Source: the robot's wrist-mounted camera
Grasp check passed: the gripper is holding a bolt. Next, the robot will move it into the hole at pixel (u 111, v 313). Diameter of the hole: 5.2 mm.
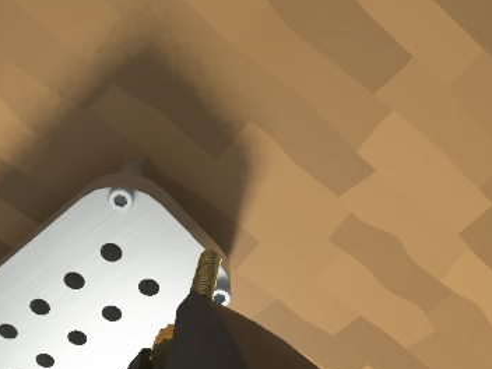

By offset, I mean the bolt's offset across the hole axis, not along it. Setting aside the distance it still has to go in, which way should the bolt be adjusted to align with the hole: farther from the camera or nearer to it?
Farther

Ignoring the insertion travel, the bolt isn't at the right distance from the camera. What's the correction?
Move it farther from the camera.

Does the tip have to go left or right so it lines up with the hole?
Left

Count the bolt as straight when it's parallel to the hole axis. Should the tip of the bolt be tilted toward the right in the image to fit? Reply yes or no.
no

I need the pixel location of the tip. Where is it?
(210, 258)

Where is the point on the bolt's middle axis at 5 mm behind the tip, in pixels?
(206, 274)

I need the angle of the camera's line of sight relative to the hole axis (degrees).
40 deg

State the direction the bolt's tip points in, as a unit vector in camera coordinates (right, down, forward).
[0.16, -0.52, 0.84]

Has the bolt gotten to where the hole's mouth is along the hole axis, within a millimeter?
No

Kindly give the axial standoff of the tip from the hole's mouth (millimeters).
24.4 mm

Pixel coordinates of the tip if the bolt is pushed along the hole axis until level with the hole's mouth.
(214, 197)

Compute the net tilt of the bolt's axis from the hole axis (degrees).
6 deg
